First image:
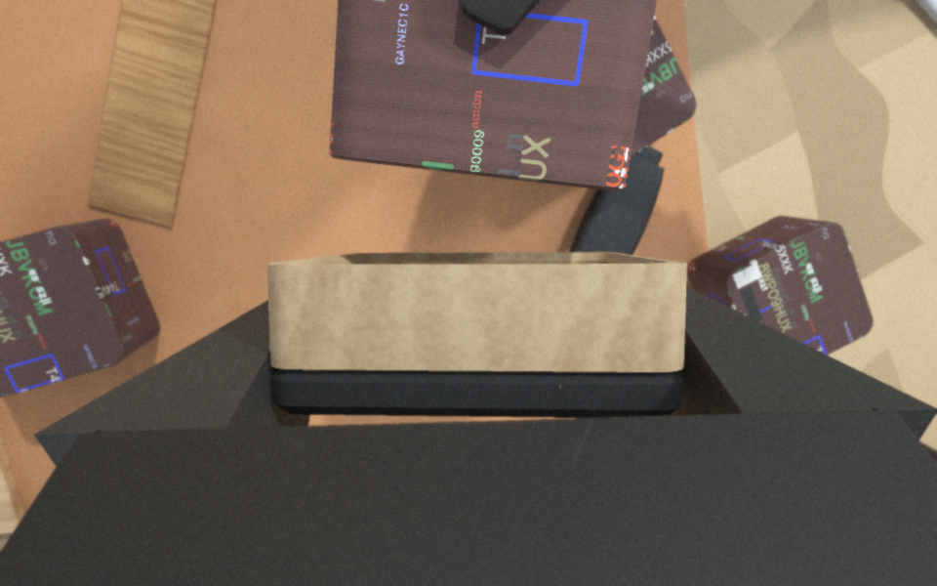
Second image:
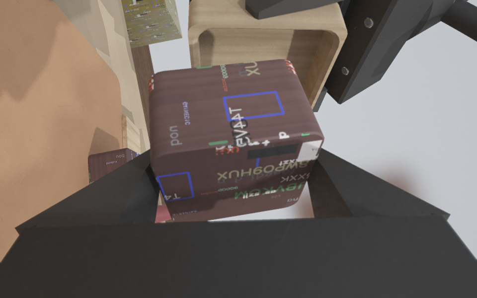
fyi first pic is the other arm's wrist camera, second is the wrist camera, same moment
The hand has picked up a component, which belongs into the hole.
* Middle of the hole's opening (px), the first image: [479, 256]
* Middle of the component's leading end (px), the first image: [478, 171]
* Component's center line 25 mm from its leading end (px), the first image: [491, 57]
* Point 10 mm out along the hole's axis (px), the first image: [479, 207]
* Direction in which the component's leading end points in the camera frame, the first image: [-0.11, 0.97, 0.23]
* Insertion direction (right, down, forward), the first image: [0.00, 1.00, 0.09]
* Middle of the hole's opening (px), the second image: [260, 81]
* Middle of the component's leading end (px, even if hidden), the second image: [223, 114]
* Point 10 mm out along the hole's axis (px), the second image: [262, 97]
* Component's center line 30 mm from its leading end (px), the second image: [235, 170]
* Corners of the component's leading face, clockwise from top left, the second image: [146, 72], [293, 57], [275, 143], [170, 157]
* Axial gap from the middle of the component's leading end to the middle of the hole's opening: 19.3 mm
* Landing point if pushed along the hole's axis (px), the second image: [222, 82]
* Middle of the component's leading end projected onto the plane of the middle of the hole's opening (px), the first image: [479, 254]
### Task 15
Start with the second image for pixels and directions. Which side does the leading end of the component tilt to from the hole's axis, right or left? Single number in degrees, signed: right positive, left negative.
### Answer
-8
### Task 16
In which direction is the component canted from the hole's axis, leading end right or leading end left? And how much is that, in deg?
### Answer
Left, 8 degrees
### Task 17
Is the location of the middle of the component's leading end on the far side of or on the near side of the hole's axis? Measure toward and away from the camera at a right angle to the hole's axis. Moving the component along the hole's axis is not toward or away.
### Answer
Near side
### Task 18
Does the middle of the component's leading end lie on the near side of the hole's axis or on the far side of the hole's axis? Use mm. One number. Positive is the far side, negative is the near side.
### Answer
-1.5
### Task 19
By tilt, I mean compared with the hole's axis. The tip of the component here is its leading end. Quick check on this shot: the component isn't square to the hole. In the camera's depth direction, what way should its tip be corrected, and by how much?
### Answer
Toward the camera, 6°
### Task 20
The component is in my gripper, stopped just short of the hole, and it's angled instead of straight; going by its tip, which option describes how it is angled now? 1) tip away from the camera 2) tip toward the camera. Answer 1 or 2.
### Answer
1
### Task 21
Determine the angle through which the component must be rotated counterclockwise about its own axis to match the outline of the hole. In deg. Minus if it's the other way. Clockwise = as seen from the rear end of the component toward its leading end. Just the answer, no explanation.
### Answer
-1
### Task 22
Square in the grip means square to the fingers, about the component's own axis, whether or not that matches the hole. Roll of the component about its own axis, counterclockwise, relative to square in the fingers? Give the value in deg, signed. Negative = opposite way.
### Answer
-1
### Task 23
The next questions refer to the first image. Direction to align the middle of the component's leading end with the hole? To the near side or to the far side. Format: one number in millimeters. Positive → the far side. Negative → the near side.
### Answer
-18.6
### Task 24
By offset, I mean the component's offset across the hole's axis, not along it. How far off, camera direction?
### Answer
18.6 mm too far from the camera.
